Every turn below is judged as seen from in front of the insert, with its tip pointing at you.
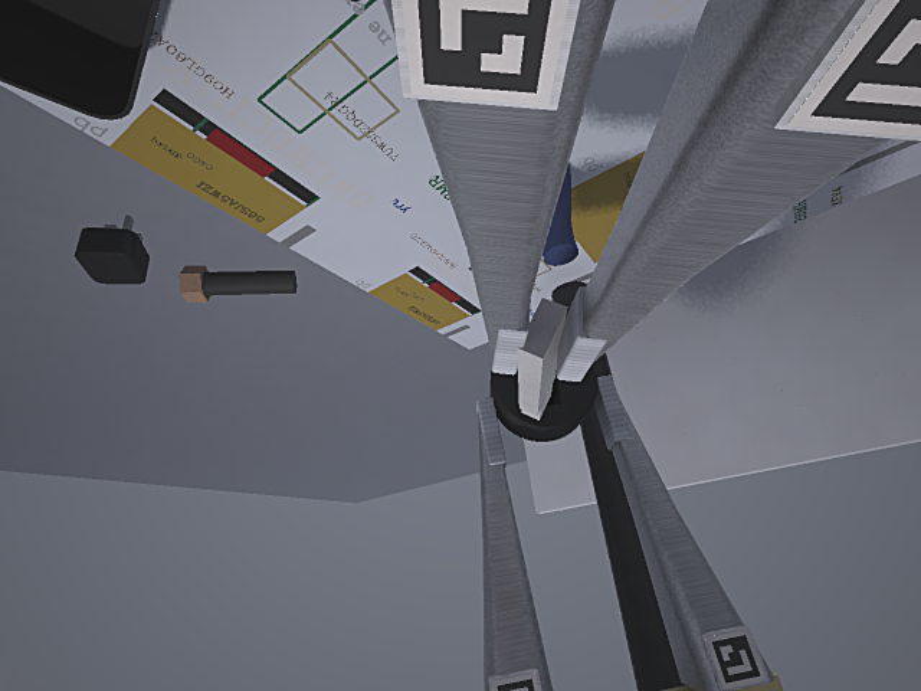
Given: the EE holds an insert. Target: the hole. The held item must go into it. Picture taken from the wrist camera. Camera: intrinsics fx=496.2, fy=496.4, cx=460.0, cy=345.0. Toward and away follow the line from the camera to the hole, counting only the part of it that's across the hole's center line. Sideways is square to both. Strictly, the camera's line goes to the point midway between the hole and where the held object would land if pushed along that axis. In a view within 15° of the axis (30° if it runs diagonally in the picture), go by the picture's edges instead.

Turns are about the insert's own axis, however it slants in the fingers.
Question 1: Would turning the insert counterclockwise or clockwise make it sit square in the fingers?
clockwise

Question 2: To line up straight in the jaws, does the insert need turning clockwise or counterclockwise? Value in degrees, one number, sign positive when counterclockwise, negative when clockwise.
-20

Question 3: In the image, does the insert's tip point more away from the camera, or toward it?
away
